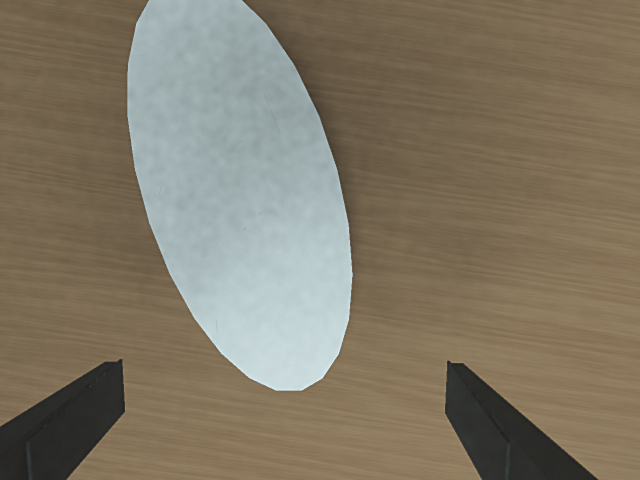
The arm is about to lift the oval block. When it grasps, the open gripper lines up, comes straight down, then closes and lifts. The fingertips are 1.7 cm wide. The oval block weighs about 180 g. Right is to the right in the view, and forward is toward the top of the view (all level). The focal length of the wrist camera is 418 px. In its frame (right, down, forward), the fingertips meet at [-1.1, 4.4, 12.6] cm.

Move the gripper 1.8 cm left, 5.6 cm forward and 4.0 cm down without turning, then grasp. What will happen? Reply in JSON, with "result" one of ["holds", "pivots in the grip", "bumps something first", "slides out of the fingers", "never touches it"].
{"result": "never touches it"}
